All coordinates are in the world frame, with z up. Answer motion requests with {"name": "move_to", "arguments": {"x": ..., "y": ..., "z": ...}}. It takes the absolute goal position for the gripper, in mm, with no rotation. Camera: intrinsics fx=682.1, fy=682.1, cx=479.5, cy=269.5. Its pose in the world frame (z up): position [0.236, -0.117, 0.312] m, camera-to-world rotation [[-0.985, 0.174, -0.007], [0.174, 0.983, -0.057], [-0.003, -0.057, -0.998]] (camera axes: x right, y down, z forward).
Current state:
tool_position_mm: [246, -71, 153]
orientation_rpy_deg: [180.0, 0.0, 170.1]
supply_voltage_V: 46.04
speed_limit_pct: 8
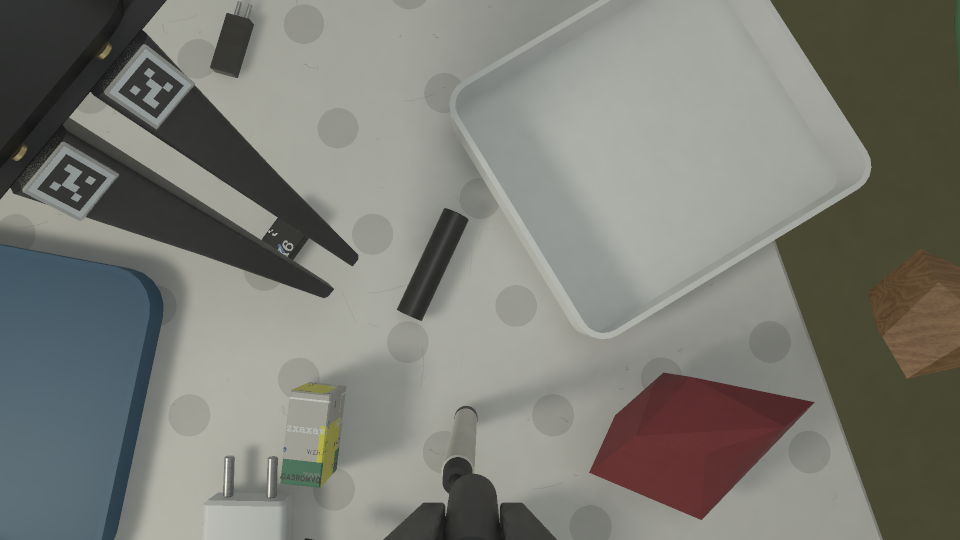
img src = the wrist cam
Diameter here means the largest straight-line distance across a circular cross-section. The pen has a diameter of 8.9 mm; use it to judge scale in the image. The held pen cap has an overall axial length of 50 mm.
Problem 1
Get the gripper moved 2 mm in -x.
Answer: {"name": "move_to", "arguments": {"x": 244, "y": -71, "z": 153}}

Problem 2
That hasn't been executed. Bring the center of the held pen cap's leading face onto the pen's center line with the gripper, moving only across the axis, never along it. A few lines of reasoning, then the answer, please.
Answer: Now at [246, -71, 153]
Move by [5, -1, 0]
x: 246 + 5 = 251
y: -71 - 1 = -72
z: 153 + 0 = 153
Answer: {"name": "move_to", "arguments": {"x": 251, "y": -72, "z": 153}}

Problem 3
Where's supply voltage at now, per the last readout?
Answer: 46.04 V
